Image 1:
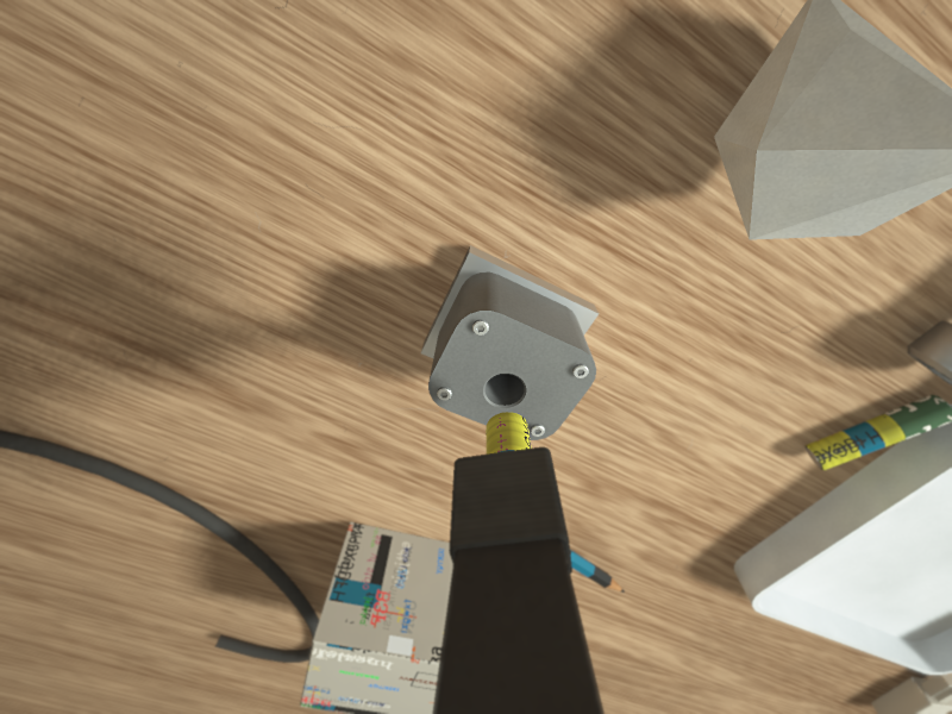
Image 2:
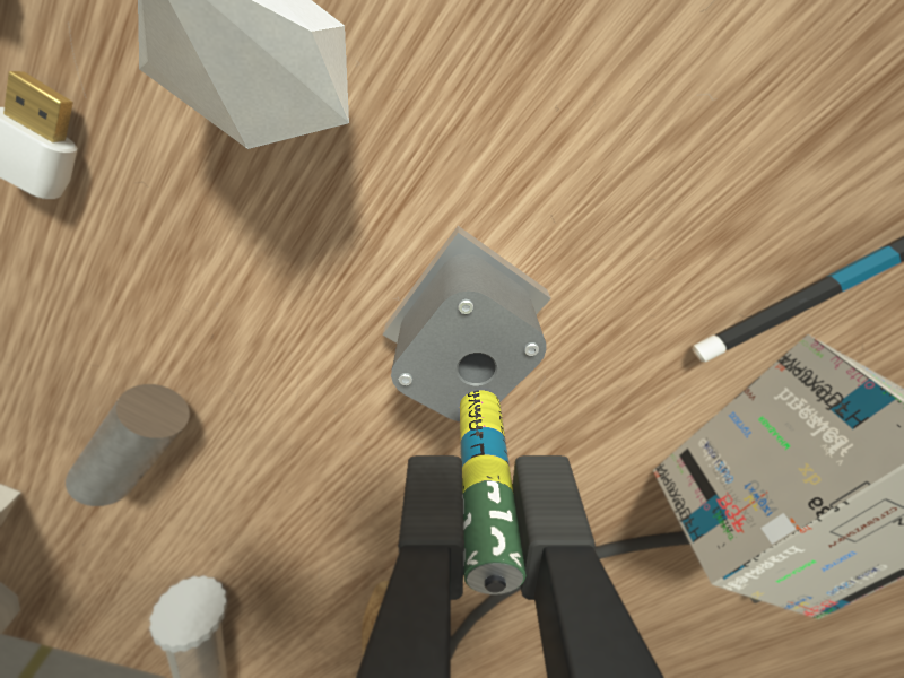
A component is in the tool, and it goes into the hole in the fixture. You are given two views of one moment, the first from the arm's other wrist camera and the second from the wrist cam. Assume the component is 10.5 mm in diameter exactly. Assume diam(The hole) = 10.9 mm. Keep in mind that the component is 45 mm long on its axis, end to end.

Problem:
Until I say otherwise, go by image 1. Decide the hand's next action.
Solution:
It's lined up and straight, so guide it straight in.
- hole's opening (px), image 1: (504, 391)
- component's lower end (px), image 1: (507, 427)
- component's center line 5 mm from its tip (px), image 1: (508, 441)
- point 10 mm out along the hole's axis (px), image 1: (506, 413)
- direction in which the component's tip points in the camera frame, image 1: [0.02, -0.52, 0.86]
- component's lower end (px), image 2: (479, 405)
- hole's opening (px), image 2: (476, 369)
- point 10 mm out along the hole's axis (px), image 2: (478, 391)
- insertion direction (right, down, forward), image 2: [0.00, -0.53, 0.85]
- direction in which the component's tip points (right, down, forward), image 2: [0.00, -0.53, 0.85]
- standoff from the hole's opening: 15.5 mm
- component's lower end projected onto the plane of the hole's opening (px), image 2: (476, 369)
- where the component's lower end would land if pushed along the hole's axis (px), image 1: (504, 390)
